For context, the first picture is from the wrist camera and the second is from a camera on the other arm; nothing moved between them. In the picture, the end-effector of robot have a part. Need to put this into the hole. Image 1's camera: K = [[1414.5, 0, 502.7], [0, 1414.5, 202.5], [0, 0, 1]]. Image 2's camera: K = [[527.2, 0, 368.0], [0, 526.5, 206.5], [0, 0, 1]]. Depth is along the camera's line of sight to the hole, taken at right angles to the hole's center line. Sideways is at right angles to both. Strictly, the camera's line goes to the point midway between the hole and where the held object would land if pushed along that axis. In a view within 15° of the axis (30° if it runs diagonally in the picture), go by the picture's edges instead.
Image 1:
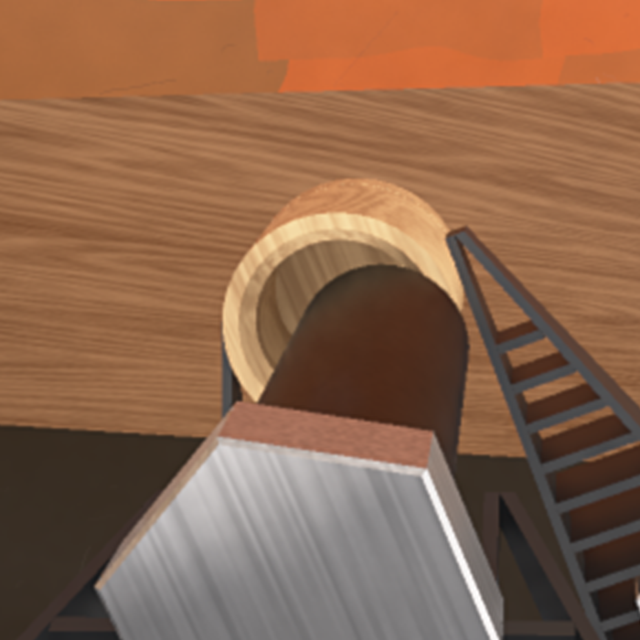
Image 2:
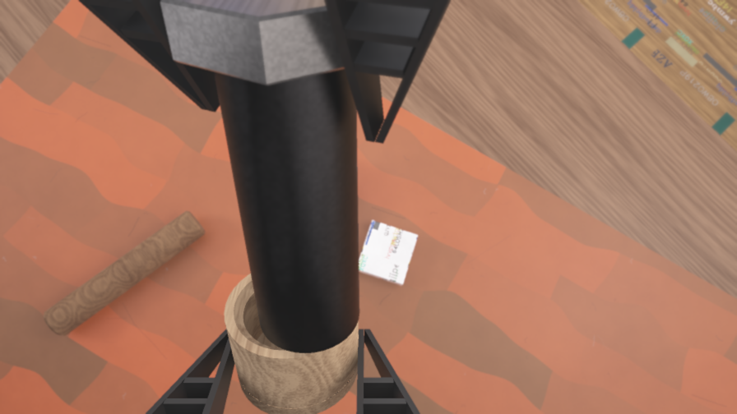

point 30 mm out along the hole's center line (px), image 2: (279, 207)

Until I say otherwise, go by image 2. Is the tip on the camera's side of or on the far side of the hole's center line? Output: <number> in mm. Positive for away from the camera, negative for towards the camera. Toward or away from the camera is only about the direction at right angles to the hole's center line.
-5.2
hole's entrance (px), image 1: (339, 327)
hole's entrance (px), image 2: (291, 304)

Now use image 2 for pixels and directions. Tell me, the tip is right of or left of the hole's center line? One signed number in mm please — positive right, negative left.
+4.1

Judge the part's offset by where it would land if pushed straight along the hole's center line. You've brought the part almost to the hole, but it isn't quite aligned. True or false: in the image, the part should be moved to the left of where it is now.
True
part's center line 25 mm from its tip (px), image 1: (363, 412)
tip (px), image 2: (309, 312)
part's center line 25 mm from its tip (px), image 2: (302, 232)
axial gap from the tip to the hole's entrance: 1.7 mm
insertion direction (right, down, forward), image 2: [0.00, 0.80, 0.60]
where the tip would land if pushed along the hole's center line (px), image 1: (384, 343)
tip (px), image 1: (383, 347)
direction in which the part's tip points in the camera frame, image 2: [0.00, 0.80, 0.60]
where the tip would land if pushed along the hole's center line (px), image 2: (310, 317)
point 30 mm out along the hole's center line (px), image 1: (307, 403)
